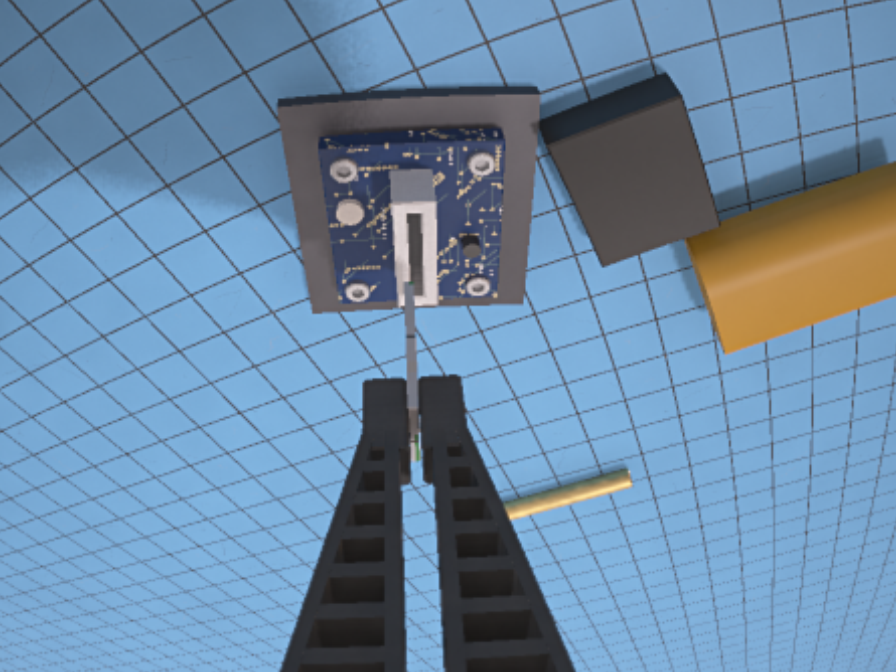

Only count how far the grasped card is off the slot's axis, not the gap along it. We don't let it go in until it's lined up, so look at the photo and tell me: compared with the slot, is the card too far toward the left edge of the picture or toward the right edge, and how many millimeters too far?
Toward the left edge, 2.2 mm
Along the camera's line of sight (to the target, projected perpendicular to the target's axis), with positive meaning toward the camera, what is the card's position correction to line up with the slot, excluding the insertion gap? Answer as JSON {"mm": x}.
{"mm": 7.0}
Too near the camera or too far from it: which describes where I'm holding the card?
Too far from it.
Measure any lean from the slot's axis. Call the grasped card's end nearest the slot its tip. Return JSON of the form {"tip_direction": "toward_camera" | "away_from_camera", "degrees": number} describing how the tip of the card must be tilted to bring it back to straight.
{"tip_direction": "away_from_camera", "degrees": 10}
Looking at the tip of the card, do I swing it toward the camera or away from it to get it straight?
Away
